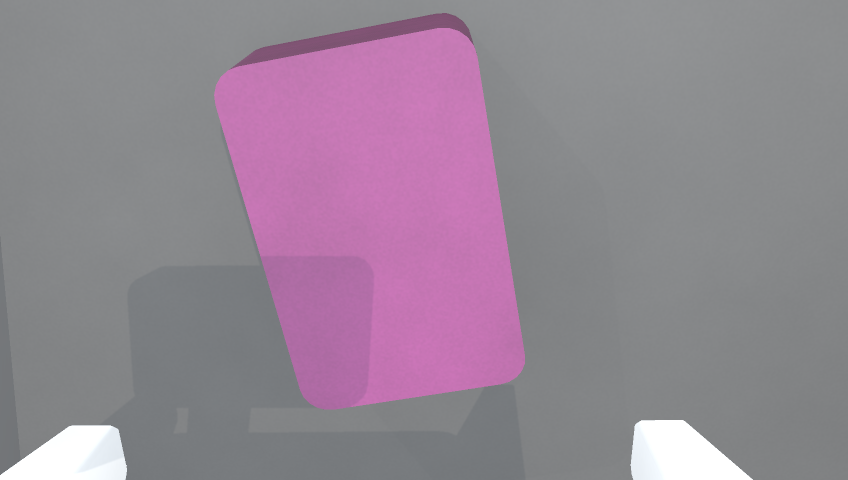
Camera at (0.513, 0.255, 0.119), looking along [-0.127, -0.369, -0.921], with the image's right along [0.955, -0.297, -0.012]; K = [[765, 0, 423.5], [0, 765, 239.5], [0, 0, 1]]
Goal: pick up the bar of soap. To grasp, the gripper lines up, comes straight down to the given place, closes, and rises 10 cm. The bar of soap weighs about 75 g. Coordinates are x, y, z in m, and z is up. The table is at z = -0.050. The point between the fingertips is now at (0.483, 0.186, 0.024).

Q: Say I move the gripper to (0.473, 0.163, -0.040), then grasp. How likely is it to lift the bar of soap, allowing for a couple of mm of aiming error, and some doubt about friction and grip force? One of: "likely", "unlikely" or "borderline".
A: borderline

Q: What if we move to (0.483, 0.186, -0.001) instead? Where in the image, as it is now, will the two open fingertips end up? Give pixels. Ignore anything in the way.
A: (173, 362) and (599, 358)
